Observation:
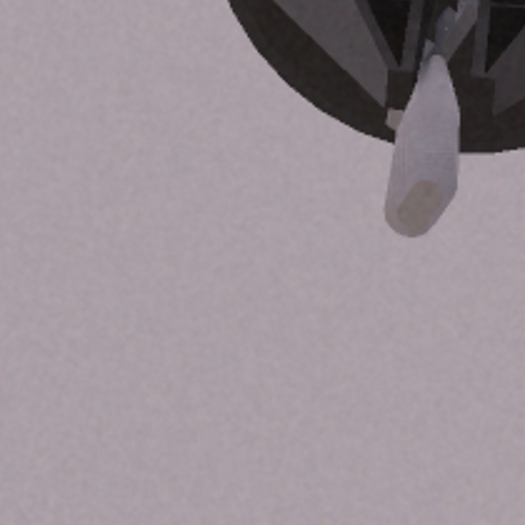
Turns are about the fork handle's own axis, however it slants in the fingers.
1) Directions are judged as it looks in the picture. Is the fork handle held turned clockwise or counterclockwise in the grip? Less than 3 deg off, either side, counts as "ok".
Clockwise
